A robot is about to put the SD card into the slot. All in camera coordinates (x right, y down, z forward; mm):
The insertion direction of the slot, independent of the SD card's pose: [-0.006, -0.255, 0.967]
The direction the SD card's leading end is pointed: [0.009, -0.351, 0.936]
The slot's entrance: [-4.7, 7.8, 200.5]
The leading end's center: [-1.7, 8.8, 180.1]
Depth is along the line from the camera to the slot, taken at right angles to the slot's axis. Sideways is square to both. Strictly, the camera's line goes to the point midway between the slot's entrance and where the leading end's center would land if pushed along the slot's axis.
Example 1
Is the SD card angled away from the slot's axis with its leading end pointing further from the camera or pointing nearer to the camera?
nearer
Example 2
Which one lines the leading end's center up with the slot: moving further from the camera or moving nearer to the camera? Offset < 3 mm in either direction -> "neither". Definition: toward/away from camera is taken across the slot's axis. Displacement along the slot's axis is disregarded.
further
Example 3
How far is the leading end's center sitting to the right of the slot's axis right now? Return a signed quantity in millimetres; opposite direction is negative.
3
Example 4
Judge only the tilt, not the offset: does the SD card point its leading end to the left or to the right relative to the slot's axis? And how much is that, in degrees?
right, 1°
